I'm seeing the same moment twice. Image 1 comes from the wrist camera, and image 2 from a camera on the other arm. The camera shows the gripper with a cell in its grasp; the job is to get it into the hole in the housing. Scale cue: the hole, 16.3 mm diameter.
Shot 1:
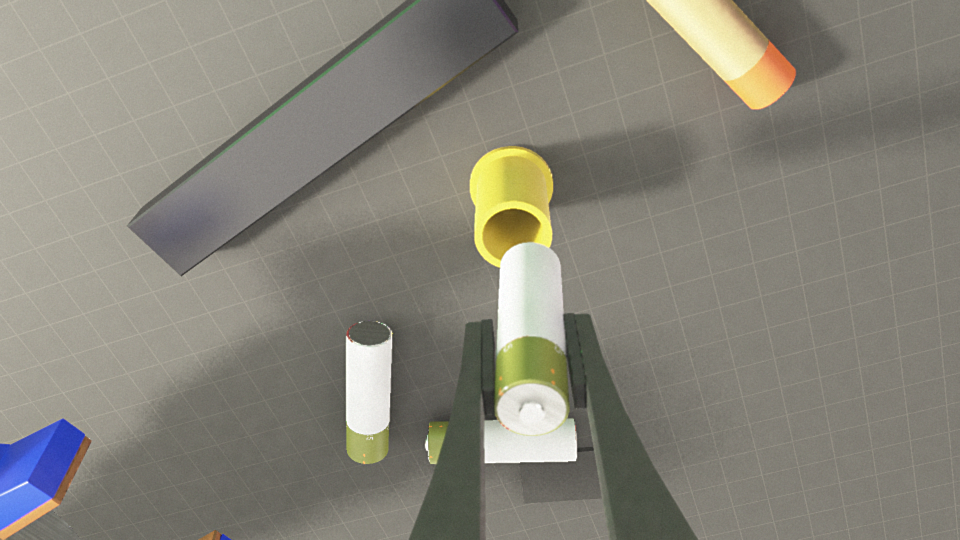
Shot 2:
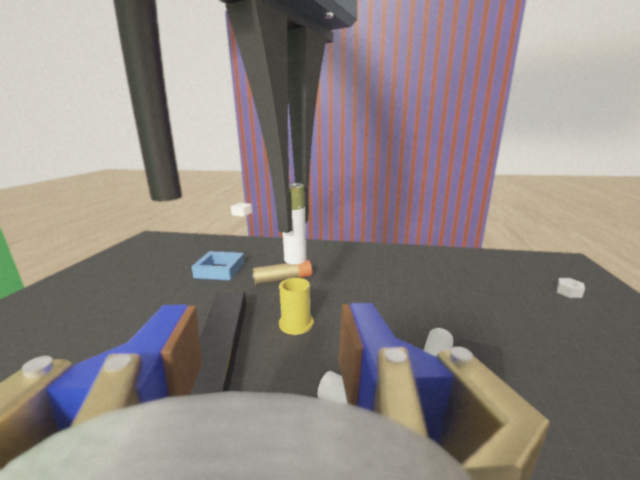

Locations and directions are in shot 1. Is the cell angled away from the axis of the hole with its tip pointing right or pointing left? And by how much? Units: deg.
Right, 2°

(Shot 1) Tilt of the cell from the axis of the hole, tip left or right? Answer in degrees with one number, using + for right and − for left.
2

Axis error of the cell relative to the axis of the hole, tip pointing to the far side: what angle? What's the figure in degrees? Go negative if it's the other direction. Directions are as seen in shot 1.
-1

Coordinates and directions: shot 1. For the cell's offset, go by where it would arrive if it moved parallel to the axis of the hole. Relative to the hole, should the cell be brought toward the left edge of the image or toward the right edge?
It should be brought toward the left edge.

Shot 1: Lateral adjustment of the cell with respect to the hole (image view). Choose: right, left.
Left

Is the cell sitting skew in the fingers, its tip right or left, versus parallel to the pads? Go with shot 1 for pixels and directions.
Right

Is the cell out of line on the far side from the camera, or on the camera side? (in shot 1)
On the camera side, 1 mm.
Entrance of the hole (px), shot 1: (513, 236)
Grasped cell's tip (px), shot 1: (530, 267)
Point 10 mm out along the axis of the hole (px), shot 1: (513, 255)
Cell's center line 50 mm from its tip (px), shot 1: (531, 410)
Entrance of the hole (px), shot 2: (294, 284)
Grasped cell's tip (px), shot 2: (295, 259)
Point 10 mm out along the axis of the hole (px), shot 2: (293, 271)
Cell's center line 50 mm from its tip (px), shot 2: (292, 185)
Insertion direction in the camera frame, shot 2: [0.02, 0.93, 0.36]
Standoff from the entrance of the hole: 17 mm
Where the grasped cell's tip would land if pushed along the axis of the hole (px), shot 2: (296, 282)
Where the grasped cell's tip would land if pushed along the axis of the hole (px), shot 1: (528, 233)

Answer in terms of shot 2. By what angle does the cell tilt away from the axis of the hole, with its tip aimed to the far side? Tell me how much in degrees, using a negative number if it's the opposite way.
2

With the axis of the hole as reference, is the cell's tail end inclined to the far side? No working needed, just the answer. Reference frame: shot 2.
No

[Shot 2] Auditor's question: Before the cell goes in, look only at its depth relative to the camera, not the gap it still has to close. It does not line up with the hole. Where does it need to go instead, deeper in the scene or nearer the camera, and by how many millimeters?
Nearer the camera, 4 mm
